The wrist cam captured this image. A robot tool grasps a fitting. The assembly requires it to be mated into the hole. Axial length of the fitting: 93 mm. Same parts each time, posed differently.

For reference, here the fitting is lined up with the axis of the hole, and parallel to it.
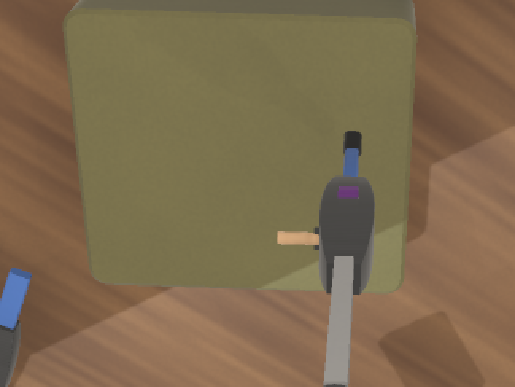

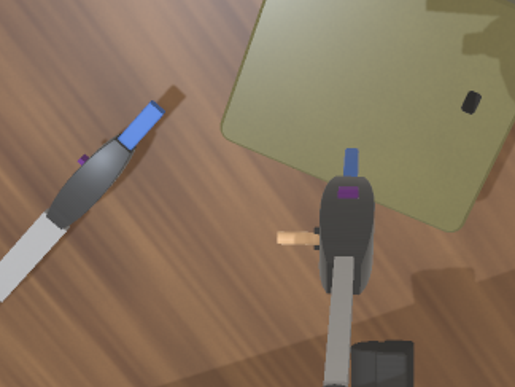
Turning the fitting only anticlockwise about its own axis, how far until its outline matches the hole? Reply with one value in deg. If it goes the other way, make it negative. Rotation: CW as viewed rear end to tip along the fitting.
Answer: -20

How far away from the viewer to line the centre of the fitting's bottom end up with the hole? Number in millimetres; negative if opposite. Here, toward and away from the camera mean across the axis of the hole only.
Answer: 2.6

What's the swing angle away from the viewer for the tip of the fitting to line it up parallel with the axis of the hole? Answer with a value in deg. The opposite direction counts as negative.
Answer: 1

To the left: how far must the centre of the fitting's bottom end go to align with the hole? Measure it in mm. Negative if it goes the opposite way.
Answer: -19.8

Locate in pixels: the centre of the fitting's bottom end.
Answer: (351,158)

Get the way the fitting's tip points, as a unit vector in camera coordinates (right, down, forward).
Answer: [0.03, -0.50, 0.87]

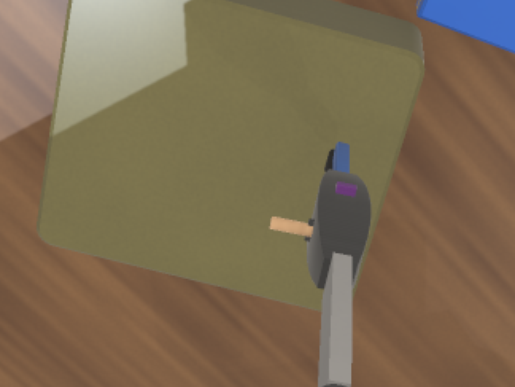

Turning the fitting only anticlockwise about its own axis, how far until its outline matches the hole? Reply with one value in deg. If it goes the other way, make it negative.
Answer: -2

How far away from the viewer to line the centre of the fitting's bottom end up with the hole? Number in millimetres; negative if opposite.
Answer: 3.4

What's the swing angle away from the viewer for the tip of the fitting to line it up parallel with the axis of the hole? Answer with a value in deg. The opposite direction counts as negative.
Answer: 1

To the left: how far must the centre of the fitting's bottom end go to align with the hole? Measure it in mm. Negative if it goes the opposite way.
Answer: 0.8

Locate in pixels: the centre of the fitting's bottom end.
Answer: (340,153)

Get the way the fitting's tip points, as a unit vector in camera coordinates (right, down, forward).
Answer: [0.00, -0.51, 0.86]

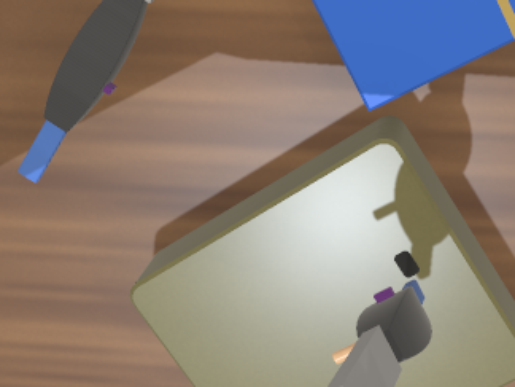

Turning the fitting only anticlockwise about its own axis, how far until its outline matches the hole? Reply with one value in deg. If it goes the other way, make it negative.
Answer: 3

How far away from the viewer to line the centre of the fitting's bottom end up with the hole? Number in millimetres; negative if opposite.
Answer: -2.8

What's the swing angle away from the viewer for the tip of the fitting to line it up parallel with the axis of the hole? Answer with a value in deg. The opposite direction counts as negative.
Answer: -10

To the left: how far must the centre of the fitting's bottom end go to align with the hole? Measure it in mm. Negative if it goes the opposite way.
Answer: 2.0

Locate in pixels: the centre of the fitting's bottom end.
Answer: (414,291)

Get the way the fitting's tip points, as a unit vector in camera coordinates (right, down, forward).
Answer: [0.17, -0.19, 0.97]
